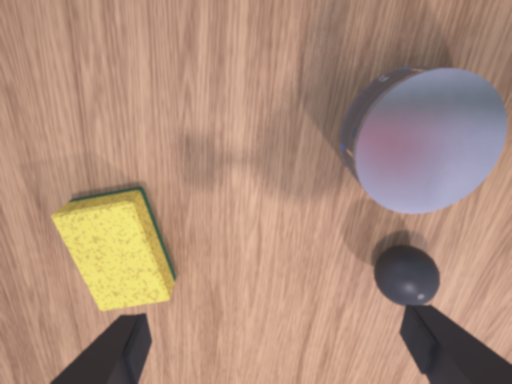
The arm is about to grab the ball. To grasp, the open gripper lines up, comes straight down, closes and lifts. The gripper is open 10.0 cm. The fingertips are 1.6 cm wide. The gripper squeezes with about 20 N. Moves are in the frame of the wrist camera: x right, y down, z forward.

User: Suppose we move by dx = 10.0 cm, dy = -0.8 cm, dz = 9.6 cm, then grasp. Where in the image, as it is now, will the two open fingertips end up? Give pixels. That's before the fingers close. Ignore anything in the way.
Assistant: (337, 256) and (478, 251)

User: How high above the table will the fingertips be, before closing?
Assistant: 2.5 cm

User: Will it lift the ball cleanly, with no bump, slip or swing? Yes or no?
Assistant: No

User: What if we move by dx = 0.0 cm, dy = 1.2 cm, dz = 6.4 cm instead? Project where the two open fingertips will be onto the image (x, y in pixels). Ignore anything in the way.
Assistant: (186, 300) and (352, 294)
